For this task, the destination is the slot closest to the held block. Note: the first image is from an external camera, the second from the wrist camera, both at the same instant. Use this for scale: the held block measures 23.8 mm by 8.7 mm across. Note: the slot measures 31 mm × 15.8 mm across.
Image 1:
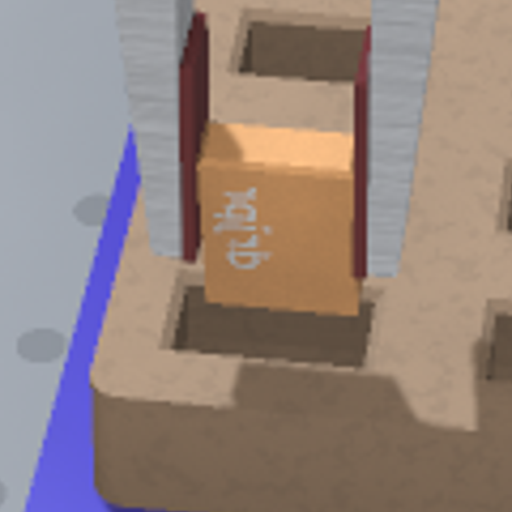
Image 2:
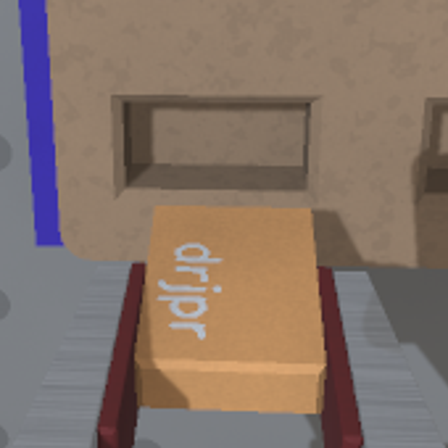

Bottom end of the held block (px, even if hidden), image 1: (285, 290)
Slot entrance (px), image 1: (273, 318)
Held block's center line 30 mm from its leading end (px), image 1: (280, 167)
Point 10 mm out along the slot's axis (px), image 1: (273, 271)
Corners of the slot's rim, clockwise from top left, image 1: (186, 276), (375, 294), (363, 361), (170, 343)
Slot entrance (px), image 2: (215, 150)
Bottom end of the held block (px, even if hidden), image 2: (232, 225)
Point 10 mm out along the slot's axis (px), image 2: (214, 174)
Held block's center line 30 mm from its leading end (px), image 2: (229, 363)
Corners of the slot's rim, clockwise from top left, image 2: (121, 104), (311, 106), (307, 195), (124, 192)
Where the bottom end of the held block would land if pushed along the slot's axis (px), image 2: (232, 192)
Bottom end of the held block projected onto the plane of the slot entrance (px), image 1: (285, 352)
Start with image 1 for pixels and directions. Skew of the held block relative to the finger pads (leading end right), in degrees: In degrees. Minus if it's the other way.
0
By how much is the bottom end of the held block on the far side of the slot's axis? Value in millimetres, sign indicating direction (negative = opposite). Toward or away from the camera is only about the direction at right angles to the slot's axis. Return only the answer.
-8
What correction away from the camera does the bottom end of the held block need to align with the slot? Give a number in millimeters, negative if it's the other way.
8
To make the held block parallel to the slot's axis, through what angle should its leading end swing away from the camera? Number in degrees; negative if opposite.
-10
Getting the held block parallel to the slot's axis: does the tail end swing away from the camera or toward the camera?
Away
